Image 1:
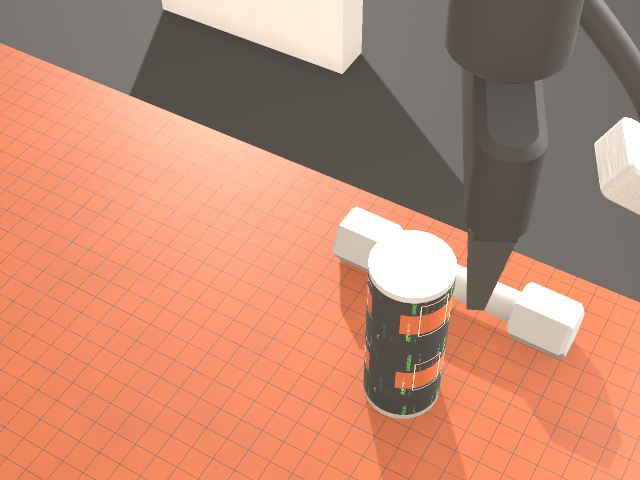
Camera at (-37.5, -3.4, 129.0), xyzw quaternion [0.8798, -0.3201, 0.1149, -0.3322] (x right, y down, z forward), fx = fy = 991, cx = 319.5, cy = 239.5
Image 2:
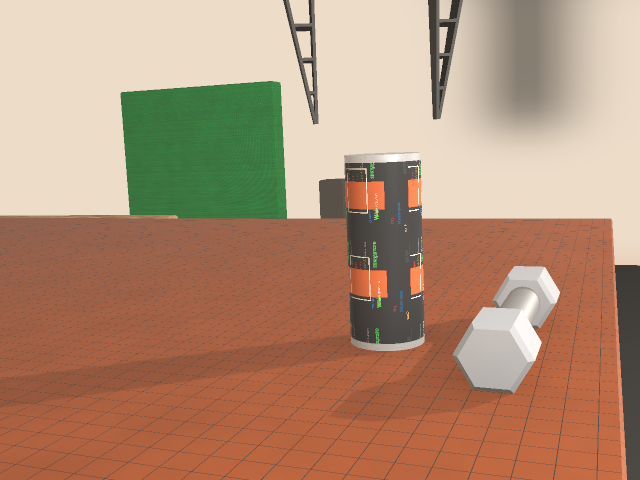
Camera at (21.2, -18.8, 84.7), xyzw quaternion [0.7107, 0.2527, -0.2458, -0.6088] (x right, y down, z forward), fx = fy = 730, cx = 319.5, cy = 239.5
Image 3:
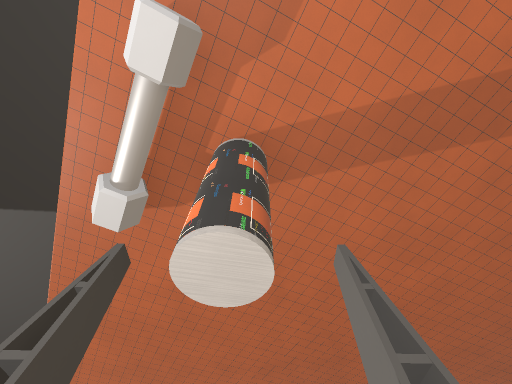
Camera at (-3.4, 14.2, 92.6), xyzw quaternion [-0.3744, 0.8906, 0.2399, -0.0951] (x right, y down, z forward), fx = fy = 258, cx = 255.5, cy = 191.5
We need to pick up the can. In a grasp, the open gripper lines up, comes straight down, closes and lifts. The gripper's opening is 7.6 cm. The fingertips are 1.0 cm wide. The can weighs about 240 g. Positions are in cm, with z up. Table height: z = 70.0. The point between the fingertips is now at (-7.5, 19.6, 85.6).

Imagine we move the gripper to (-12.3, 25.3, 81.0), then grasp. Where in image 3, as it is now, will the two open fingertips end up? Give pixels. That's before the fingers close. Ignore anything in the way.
(175, 287) and (290, 288)

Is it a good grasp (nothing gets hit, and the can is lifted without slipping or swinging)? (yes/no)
no

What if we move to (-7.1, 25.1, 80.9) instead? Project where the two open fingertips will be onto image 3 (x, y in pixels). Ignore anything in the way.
(106, 242) and (234, 242)

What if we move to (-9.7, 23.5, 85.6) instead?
(124, 324) and (292, 325)
